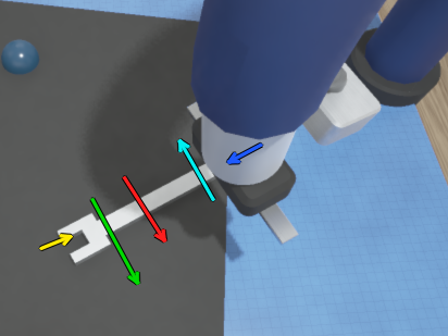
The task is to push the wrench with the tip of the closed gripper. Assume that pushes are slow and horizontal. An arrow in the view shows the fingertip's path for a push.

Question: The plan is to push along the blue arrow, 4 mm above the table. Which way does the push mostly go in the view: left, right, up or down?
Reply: left

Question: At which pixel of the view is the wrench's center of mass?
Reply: (146, 205)

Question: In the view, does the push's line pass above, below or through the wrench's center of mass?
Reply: Through it

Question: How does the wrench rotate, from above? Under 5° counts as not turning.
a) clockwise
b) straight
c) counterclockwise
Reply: b
